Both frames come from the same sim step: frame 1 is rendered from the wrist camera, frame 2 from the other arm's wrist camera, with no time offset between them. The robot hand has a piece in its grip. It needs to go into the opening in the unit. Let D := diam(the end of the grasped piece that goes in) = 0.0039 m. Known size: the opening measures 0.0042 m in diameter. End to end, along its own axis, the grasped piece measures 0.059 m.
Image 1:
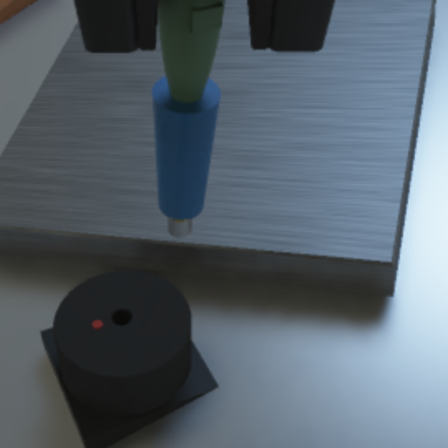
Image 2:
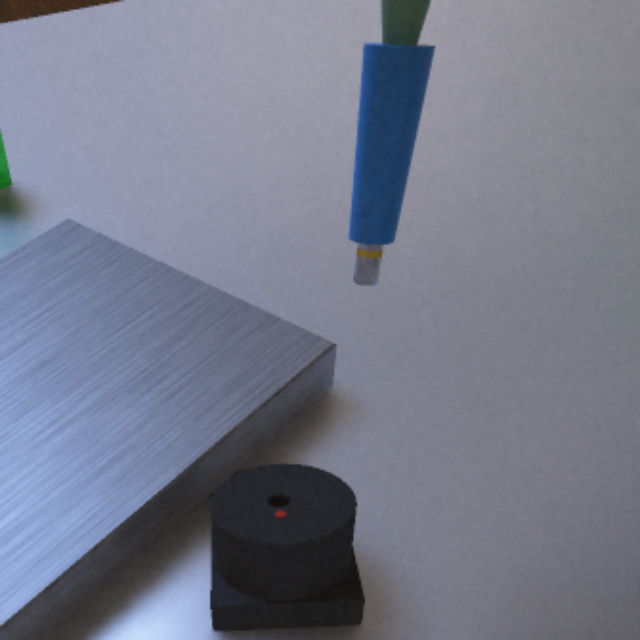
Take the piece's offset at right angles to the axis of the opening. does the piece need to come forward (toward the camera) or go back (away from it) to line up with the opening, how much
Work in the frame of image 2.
forward, 8.5 mm

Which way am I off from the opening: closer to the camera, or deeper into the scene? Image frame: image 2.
Deeper into the scene.

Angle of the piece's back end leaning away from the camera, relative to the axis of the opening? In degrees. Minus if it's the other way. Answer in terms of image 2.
1.6

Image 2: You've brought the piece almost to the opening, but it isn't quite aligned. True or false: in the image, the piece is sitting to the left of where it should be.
False

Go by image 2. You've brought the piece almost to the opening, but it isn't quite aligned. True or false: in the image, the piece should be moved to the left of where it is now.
True

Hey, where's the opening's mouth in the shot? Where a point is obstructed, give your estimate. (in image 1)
(121, 316)

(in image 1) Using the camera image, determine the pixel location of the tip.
(179, 229)

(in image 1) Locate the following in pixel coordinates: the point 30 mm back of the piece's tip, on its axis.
(187, 66)

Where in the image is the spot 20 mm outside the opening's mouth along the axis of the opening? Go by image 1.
(114, 246)

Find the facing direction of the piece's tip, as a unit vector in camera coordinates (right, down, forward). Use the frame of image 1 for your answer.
[-0.03, 0.66, 0.75]

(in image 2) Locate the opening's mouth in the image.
(278, 500)

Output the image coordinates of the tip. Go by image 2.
(365, 282)

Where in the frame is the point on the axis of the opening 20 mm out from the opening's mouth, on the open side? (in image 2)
(279, 393)

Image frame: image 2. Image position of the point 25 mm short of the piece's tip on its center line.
(397, 56)

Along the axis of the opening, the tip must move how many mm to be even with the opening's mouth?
33.6 mm

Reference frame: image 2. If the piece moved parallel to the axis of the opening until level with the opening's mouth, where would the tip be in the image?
(347, 477)

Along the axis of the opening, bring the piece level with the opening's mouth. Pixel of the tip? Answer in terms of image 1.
(181, 356)

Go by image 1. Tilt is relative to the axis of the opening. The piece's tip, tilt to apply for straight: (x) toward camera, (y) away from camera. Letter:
x

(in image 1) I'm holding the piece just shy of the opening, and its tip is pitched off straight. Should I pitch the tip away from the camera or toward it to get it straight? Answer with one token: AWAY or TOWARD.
TOWARD
